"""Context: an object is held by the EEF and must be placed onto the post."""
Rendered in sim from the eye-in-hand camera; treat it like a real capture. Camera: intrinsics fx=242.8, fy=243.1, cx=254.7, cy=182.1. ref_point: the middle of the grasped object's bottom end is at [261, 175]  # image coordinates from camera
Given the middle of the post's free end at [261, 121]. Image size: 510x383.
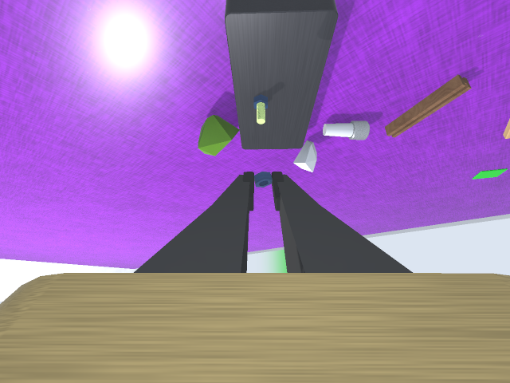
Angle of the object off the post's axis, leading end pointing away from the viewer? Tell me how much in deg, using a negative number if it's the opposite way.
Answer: 0

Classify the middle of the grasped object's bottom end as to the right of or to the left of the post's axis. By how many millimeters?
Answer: 0 mm

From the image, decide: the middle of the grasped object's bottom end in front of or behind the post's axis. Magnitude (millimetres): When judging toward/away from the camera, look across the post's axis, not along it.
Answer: 5 mm in front

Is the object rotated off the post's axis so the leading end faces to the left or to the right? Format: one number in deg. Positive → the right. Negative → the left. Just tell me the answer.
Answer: -13

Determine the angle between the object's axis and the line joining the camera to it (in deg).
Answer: 64

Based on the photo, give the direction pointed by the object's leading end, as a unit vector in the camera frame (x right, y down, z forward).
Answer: [-0.22, -0.88, 0.42]

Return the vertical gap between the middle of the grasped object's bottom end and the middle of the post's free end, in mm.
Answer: 43

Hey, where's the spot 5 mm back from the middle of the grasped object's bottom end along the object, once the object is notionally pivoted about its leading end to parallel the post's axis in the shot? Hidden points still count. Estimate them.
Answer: [262, 183]

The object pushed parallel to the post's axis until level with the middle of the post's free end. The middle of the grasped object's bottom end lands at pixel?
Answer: [261, 116]
